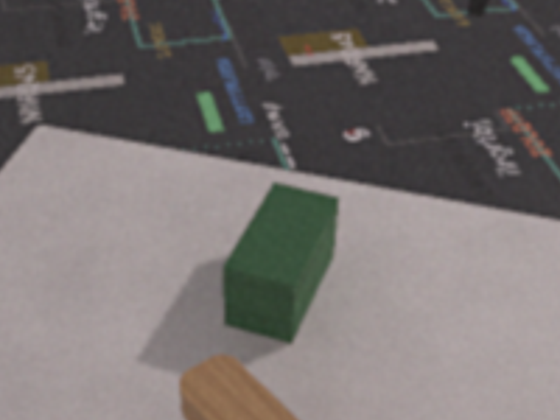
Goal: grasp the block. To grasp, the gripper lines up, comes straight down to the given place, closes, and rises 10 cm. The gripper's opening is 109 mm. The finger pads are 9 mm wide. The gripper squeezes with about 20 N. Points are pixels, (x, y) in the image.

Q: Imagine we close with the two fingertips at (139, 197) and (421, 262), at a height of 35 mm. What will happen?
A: The fingers miss it, and close on air.
